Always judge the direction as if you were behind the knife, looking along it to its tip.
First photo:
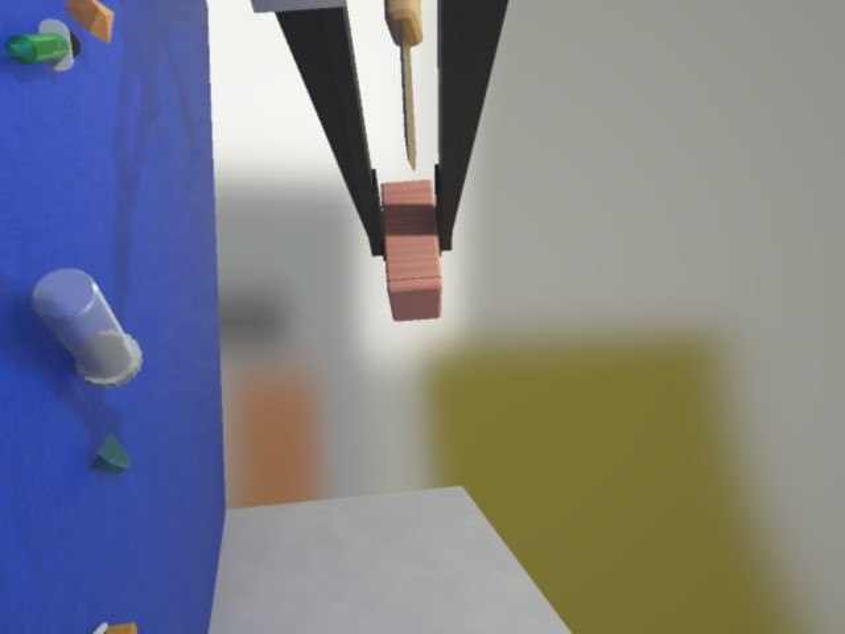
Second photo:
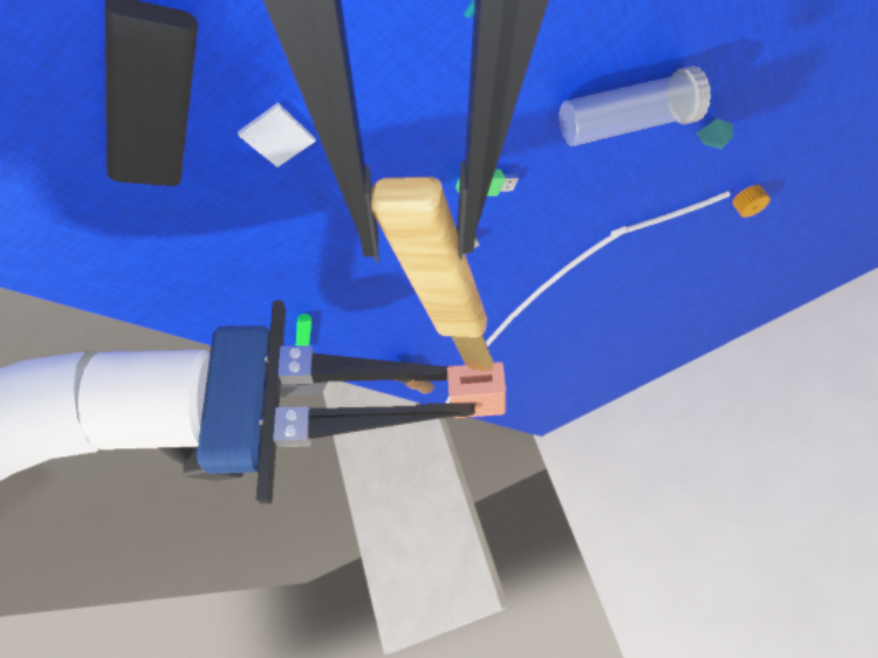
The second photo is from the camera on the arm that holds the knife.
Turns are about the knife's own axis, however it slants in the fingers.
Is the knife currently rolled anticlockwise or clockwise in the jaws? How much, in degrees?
11 degrees clockwise
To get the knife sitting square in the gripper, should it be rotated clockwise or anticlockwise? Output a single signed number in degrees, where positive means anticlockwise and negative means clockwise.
+11
